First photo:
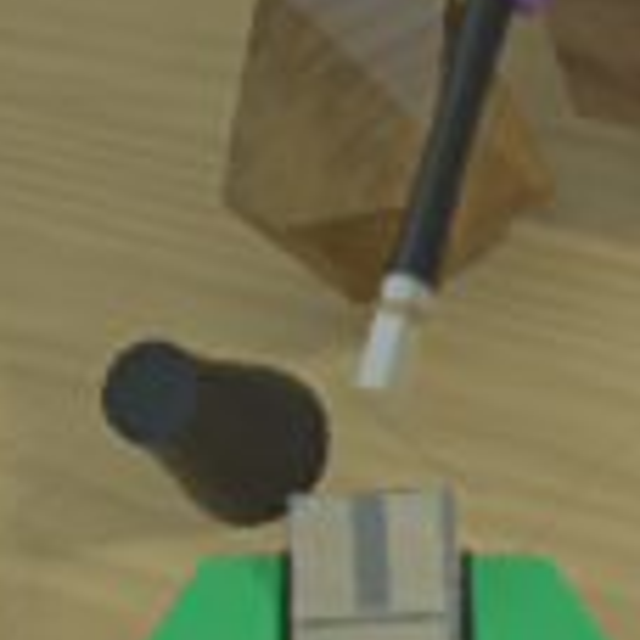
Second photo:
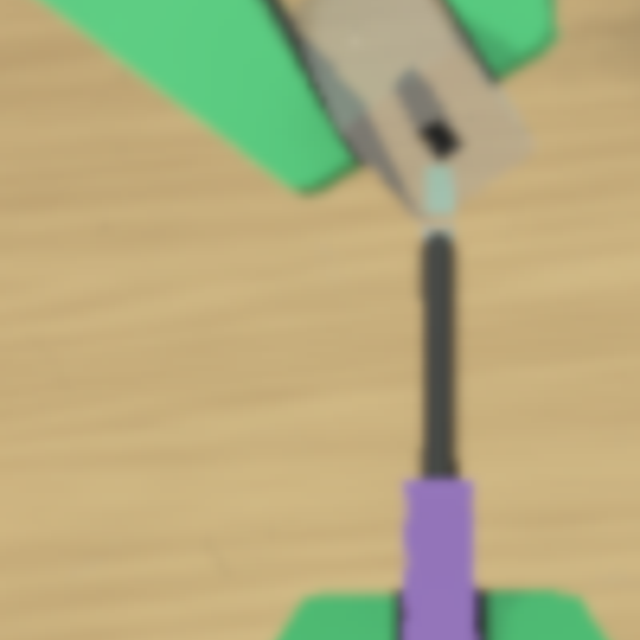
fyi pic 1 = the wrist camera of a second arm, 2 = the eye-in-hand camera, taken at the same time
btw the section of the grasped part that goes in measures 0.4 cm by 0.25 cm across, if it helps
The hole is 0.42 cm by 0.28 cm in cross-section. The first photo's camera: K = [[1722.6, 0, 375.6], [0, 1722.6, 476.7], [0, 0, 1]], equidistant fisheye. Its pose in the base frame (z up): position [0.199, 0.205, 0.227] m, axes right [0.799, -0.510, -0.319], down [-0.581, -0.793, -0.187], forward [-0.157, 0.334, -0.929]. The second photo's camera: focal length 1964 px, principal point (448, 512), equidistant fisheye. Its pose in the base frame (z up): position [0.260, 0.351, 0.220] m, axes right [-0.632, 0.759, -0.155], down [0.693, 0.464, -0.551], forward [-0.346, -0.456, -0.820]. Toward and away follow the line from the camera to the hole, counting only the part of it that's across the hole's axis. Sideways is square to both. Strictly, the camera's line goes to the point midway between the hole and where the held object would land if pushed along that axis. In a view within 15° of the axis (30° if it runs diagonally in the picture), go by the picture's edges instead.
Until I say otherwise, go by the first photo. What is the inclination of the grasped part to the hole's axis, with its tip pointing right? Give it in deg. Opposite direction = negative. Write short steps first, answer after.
Tip at (380, 392)
30 mm back along its center line: (473, 59)
If it were straight, that would be at (360, 43)
The difference has a component of 111.8 px right
At about 11.69 px/mm, that's 111.8 / 11.69 = 9.6 mm
Its rear end leans asin(9.6 / 30) = 19° that way, so its tip points left
Final answer: -19
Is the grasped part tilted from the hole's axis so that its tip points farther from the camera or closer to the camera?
Closer
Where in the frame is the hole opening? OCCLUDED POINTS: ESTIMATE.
(367, 493)
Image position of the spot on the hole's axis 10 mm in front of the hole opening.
(360, 374)
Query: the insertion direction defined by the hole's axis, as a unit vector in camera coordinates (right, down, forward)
[0.05, 1.00, -0.03]
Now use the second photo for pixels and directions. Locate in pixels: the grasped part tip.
(438, 181)
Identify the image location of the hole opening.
(440, 140)
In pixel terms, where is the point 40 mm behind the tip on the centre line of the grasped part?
(440, 554)
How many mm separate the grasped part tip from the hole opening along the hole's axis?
8.2 mm
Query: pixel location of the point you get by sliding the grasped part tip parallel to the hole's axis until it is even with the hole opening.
(415, 133)
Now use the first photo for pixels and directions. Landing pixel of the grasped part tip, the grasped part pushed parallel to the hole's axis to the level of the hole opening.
(385, 491)
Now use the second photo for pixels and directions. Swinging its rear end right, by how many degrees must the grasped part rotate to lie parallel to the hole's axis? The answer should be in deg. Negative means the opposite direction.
18
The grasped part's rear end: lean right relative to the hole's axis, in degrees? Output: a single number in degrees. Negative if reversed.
-18
